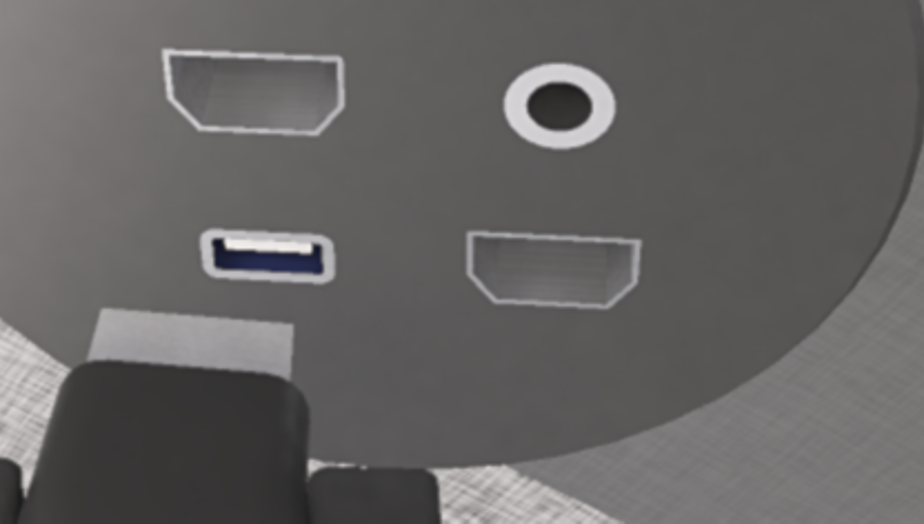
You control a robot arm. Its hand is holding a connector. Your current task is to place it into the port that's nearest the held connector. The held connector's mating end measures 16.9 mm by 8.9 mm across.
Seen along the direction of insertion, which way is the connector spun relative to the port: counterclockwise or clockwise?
It's spun clockwise.
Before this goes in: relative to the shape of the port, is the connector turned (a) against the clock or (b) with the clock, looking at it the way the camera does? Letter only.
b
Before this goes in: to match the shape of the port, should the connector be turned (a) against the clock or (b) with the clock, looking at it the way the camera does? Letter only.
a
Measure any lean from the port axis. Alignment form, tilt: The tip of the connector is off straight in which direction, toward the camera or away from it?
The tip is off straight by 22° away from the camera.
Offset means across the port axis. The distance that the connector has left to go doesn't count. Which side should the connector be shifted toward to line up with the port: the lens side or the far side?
the far side
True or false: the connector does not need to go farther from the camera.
False
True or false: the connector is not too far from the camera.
True
